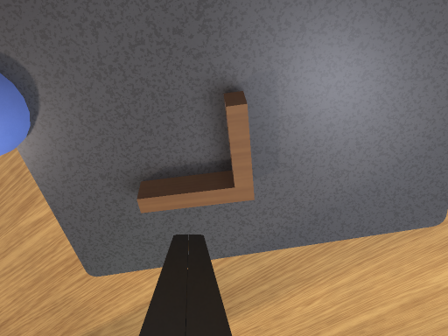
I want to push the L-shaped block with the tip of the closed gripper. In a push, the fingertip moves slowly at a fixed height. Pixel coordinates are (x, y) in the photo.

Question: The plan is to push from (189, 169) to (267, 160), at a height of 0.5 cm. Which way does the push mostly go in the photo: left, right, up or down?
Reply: right

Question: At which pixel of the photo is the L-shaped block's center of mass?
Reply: (213, 170)

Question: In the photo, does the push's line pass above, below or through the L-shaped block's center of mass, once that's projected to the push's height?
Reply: Through it

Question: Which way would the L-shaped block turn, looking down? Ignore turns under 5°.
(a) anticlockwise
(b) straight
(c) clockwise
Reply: b
